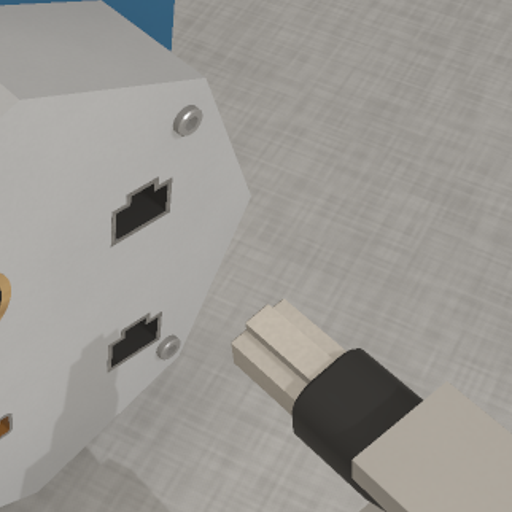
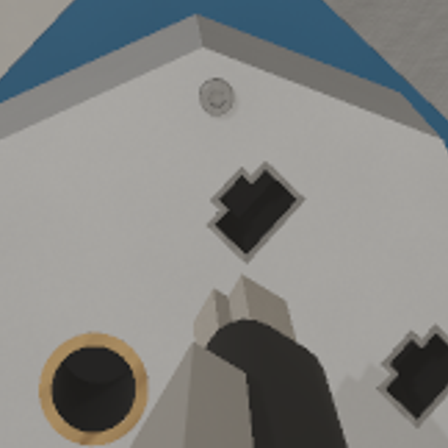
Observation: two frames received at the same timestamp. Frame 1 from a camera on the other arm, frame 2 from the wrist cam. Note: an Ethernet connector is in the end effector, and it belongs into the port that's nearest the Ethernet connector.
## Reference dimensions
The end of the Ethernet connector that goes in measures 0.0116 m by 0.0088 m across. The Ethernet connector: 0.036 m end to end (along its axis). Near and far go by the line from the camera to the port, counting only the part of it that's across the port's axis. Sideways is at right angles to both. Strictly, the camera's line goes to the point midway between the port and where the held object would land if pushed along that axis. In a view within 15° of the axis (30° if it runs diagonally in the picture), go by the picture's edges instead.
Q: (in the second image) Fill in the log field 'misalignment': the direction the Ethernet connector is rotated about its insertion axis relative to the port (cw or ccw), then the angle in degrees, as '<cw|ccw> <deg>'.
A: ccw 13
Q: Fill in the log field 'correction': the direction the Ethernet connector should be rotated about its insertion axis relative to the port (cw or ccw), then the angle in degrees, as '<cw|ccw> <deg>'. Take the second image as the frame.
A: cw 13
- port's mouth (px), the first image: (141, 212)
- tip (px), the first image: (257, 330)
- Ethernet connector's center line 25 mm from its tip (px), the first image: (374, 432)
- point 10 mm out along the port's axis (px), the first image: (178, 244)
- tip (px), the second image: (240, 326)
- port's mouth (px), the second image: (255, 212)
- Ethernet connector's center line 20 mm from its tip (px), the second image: (255, 421)
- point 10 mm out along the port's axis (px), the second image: (262, 238)
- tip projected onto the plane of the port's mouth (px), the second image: (222, 219)
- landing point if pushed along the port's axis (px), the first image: (122, 211)
